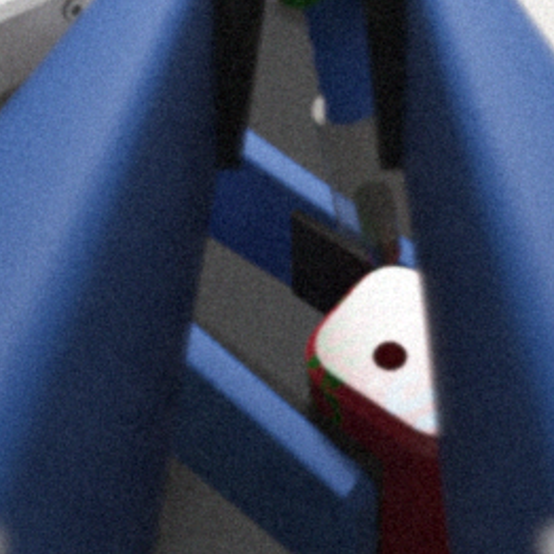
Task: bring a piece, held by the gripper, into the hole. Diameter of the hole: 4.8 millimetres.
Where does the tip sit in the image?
(384, 252)
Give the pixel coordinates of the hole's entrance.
(390, 355)
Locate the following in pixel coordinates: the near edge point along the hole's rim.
(391, 372)
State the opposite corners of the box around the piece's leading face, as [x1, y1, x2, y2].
[365, 238, 403, 267]
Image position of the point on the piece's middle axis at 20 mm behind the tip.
(353, 105)
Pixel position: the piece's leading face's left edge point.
(365, 255)
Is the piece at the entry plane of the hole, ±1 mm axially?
no
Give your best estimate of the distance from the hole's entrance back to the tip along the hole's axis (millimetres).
19 mm
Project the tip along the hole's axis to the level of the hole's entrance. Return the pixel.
(392, 382)
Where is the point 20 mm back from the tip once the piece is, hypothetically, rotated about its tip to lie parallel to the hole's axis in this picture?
(374, 102)
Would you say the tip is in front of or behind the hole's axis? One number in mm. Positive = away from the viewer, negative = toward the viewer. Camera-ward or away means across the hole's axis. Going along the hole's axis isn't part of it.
-4
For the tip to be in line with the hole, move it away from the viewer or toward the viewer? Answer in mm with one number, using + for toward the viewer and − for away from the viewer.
-4
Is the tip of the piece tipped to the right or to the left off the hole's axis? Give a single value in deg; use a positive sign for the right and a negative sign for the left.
6.7
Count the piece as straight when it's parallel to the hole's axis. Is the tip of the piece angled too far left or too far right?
Too far right
